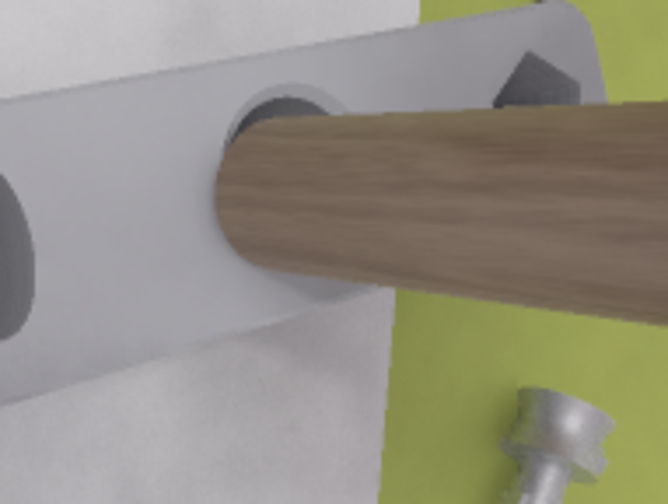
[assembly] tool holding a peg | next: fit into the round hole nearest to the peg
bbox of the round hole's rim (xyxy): [233, 95, 362, 246]
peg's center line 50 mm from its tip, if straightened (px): (476, 159)
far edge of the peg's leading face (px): (327, 184)
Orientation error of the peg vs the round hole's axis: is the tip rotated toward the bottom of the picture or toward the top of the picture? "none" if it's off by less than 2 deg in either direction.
up
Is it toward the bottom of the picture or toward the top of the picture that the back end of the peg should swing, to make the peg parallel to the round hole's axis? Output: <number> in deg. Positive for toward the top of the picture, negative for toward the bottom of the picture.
7
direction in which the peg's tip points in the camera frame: [-0.55, -0.04, 0.83]
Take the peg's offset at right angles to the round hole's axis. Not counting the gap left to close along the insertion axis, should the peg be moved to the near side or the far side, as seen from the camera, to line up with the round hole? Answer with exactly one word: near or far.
far
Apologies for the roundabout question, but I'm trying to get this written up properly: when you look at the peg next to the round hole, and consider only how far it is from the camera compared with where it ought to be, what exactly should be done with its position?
Move it farther from the camera
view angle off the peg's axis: 31 deg
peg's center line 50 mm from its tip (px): (482, 204)
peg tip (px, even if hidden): (275, 194)
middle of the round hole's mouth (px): (299, 170)
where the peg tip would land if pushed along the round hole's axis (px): (264, 196)
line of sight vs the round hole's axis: 32 deg
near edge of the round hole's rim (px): (234, 182)
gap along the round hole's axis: 3.3 mm
